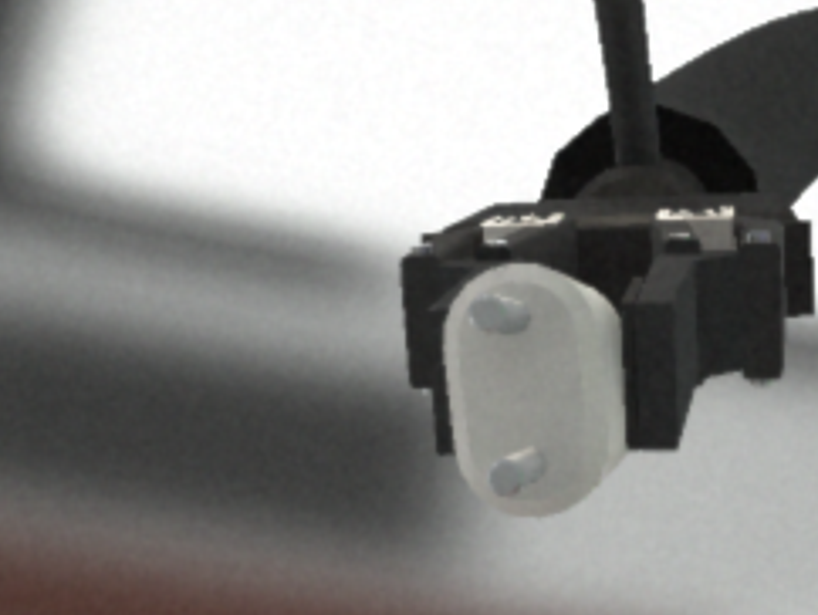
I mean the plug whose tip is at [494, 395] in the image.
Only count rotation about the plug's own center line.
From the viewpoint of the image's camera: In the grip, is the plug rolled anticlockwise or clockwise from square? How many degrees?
4.8 degrees anticlockwise
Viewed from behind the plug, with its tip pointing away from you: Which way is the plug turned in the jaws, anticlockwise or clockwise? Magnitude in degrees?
4.8 degrees clockwise
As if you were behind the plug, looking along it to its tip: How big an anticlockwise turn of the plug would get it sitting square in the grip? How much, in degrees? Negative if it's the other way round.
4.8
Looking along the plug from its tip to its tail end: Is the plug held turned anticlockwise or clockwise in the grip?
Anticlockwise
